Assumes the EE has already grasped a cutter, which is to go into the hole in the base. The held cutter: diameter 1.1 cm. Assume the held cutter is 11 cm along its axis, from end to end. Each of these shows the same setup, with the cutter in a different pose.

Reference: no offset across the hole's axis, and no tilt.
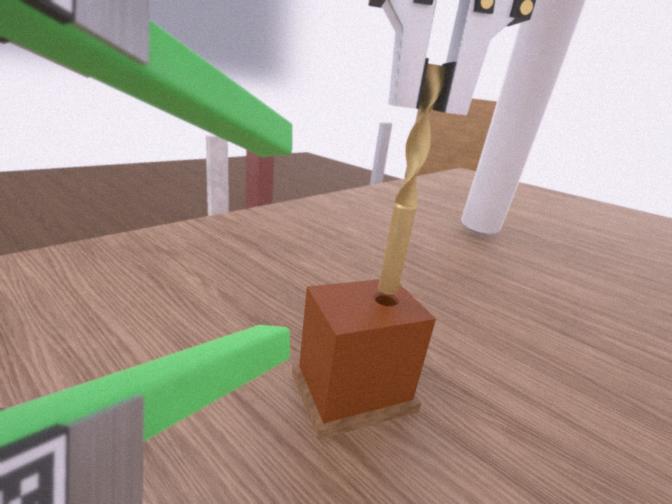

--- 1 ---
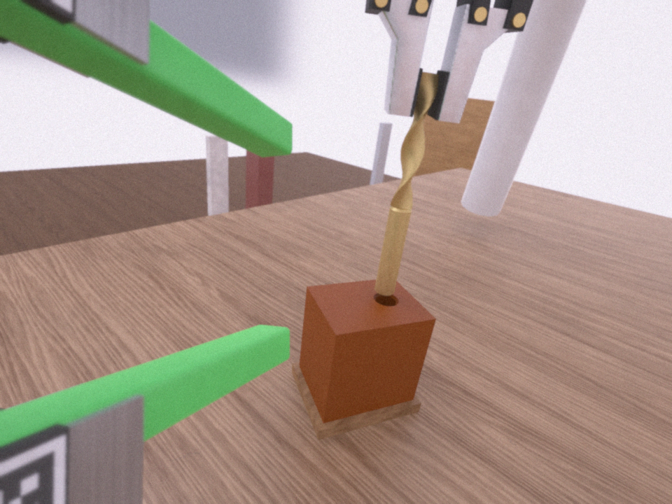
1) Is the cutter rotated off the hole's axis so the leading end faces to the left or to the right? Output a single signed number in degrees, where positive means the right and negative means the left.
0
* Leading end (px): [384, 291]
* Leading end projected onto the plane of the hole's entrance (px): [383, 295]
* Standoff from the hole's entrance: 2.1 mm

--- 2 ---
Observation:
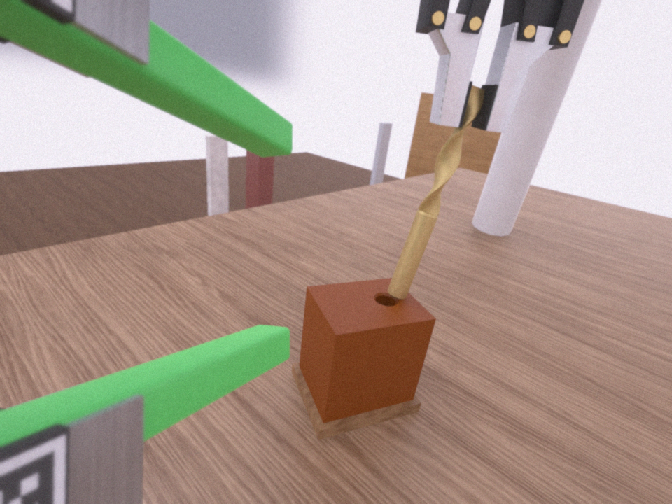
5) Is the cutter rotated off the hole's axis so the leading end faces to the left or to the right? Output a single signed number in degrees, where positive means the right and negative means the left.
-8
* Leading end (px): [396, 295]
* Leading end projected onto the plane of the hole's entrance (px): [395, 296]
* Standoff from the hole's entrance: 0.9 mm

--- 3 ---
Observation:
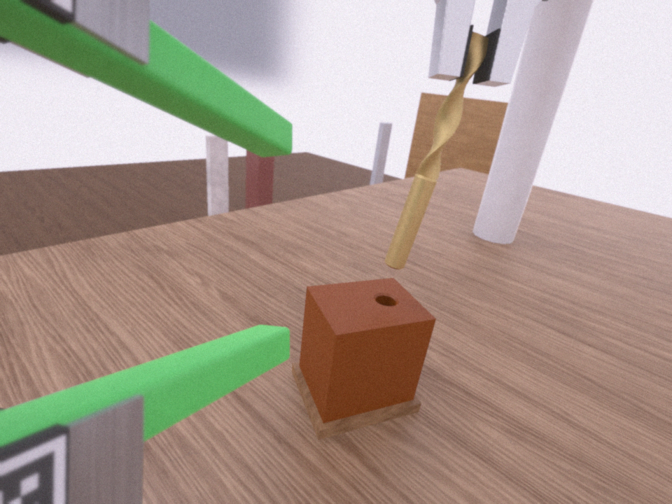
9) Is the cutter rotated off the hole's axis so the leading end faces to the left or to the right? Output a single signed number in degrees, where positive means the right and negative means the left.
-8
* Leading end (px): [393, 265]
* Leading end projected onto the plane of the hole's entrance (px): [387, 296]
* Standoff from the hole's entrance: 19.5 mm

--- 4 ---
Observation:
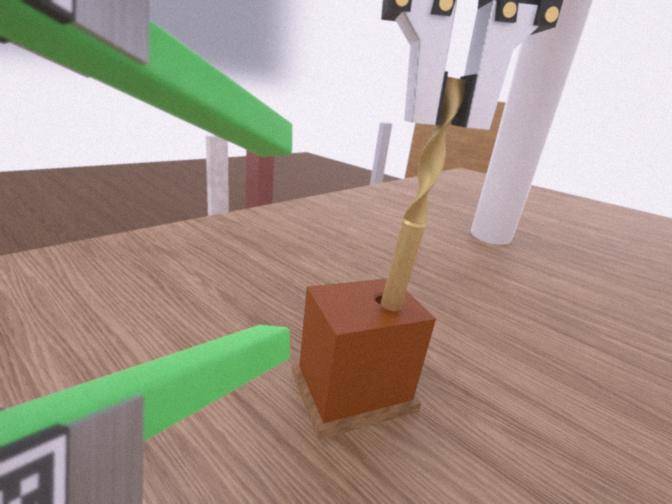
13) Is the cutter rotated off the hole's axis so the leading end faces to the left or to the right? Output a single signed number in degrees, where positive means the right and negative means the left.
-3
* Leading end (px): [390, 306]
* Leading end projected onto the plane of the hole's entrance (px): [390, 307]
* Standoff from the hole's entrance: 0.8 mm

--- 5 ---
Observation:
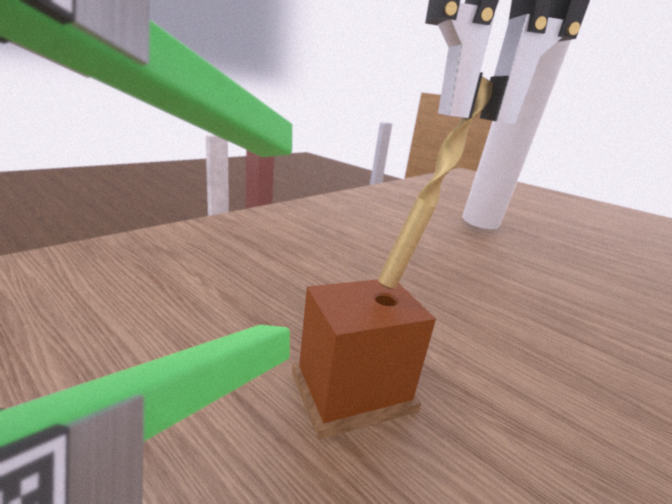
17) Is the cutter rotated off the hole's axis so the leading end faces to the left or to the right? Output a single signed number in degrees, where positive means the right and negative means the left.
-14
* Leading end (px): [386, 284]
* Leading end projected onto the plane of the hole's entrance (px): [383, 297]
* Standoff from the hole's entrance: 7.9 mm

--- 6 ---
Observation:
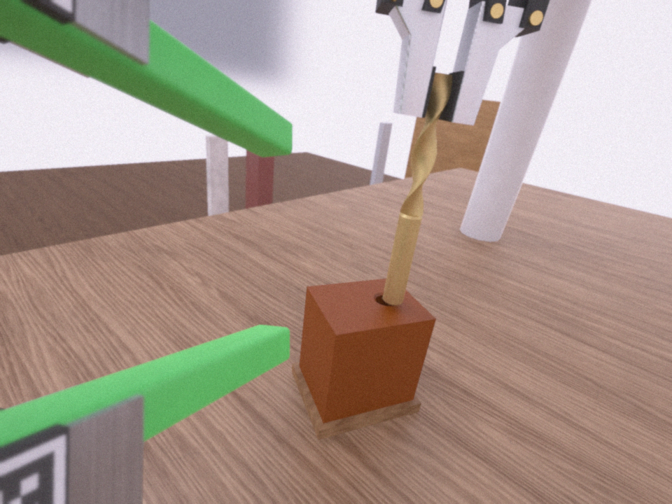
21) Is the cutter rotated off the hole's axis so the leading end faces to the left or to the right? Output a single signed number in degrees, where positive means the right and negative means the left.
0
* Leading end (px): [392, 301]
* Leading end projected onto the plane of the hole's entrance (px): [391, 304]
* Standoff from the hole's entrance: 2.0 mm

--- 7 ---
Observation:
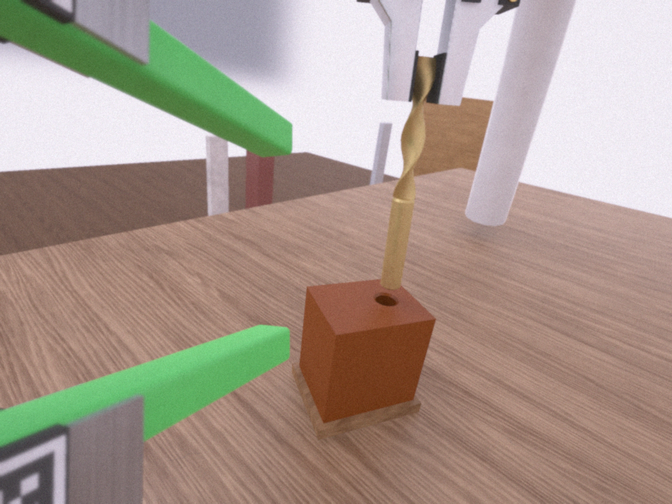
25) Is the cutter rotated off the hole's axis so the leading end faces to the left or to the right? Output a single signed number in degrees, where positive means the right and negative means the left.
3
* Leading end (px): [390, 285]
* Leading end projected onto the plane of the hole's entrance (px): [387, 298]
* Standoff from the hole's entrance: 7.7 mm
